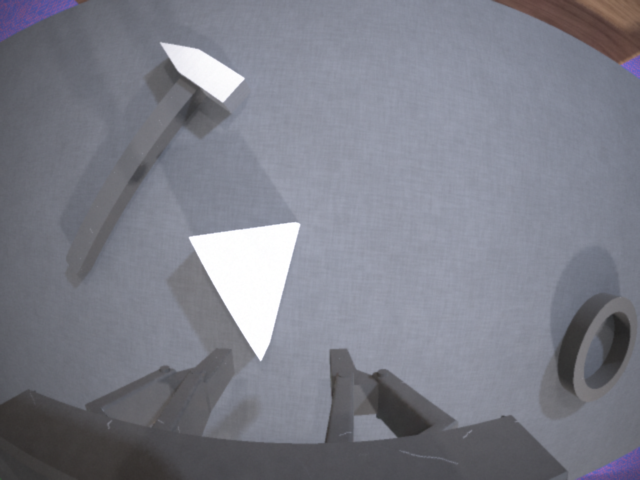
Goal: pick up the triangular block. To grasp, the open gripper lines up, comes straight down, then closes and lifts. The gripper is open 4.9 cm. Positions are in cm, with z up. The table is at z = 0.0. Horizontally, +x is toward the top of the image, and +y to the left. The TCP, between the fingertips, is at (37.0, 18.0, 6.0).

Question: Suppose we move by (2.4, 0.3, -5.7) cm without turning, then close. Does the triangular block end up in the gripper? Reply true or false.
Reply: false

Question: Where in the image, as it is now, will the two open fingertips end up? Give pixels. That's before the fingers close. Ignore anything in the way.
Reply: (250, 294) and (323, 293)

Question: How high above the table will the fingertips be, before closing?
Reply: 0.3 cm

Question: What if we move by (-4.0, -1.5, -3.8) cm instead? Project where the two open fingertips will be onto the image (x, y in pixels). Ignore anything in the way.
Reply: (276, 394) and (351, 392)

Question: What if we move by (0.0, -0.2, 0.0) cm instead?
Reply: (237, 362) and (334, 362)

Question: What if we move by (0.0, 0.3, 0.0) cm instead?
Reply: (228, 361) and (324, 362)

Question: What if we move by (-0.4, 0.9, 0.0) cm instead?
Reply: (217, 367) and (311, 369)

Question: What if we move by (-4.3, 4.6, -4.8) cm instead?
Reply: (196, 383) and (261, 387)

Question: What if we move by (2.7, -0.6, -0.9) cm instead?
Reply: (245, 308) and (340, 306)
